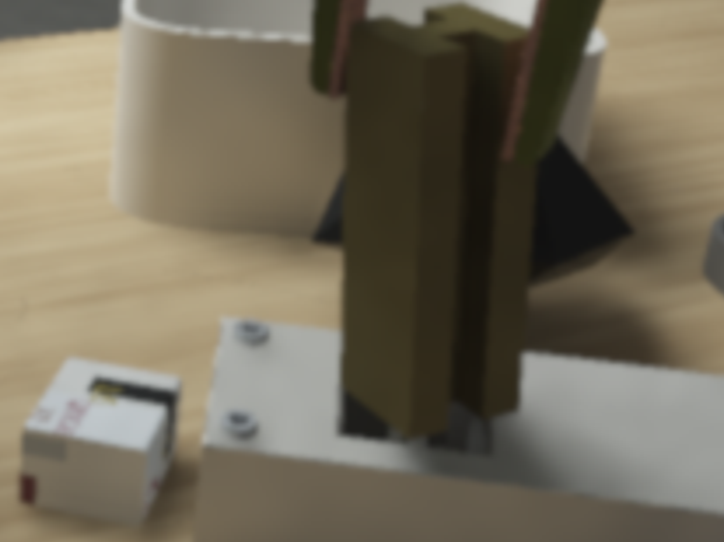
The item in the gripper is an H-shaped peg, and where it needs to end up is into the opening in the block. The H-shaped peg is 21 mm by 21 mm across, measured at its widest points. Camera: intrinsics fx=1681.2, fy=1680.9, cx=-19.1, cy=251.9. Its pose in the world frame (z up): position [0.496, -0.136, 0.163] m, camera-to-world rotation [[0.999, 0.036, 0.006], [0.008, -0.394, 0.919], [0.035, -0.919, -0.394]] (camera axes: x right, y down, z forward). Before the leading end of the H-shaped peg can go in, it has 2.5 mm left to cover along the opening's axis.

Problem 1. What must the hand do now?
Swing the H-shaped peg's tail end 7° right and 8° toward the camera, pivoting on its tip. Roll it 33° clockwise, as seen from its tail end. Shift the H-shaped peg 2 mm left and 2 mm away from the camera. Then guide it straight in.

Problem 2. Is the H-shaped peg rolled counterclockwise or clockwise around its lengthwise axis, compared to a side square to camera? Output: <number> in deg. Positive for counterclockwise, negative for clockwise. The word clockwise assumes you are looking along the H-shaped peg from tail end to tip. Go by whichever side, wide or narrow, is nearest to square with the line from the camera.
35

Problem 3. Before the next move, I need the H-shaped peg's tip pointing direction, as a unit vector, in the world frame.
[0.10, 0.00, -0.99]

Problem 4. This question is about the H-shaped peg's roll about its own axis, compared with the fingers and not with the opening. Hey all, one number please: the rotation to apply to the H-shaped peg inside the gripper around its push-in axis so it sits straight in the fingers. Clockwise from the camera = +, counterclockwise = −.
-31°

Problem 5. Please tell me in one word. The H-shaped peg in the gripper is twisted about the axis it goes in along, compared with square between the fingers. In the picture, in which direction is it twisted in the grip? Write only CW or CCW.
CW

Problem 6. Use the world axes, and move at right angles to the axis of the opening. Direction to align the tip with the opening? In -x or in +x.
-x

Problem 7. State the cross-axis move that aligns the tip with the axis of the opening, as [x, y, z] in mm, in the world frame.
[-1.4, 2.7, 0.4]

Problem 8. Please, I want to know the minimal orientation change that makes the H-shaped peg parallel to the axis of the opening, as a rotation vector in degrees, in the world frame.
[9, 4, 1]
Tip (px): (427, 397)
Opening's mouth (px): (413, 399)
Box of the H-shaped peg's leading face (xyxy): [347, 359, 510, 440]
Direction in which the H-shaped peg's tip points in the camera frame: [0.07, 0.92, 0.40]
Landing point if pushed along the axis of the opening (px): (425, 409)
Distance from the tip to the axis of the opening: 3 mm
